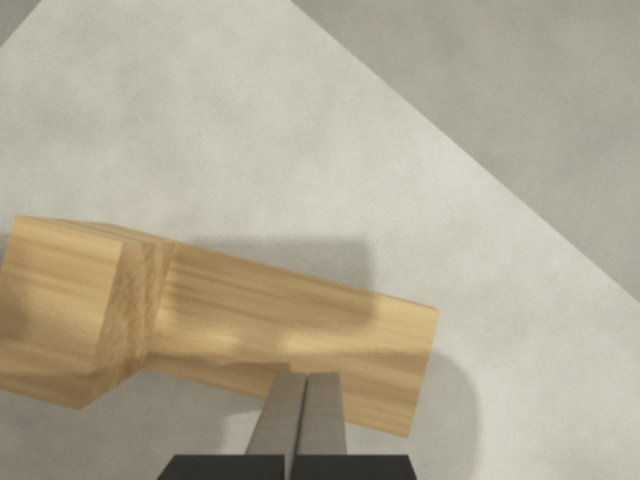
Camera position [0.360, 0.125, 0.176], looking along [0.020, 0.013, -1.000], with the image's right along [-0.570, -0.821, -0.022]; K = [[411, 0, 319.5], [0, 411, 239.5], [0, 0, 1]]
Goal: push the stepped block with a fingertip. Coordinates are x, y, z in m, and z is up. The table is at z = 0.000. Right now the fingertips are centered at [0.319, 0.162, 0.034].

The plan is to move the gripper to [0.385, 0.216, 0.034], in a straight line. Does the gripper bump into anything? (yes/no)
yes

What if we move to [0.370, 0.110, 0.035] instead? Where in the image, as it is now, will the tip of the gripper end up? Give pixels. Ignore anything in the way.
[348, 193]

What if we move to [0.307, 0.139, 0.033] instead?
[381, 393]

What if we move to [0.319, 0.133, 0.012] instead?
[370, 340]
